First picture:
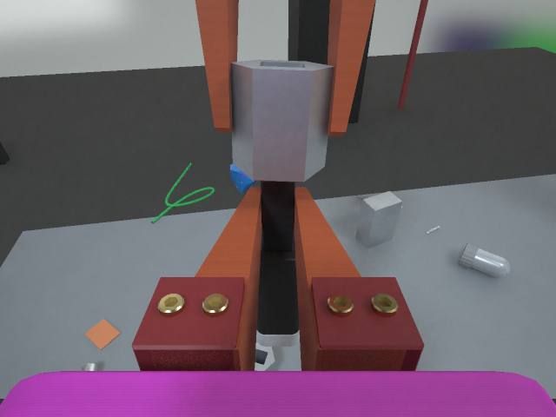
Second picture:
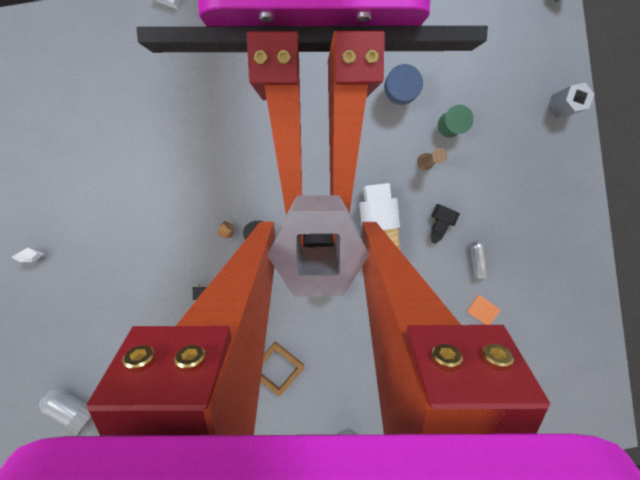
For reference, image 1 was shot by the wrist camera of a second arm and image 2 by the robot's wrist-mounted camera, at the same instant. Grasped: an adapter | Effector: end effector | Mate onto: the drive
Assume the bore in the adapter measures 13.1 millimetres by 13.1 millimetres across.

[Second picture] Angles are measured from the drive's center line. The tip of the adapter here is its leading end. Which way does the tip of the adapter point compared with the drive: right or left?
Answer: Right
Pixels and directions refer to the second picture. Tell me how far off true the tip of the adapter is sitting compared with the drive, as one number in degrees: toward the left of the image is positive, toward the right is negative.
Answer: -2°
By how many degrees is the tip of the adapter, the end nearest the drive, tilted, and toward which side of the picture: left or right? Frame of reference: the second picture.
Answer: 2° to the right
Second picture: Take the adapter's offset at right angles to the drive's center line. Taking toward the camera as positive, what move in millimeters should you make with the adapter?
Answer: -11.9 mm
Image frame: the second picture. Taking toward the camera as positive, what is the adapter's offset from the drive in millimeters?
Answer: 11.9 mm
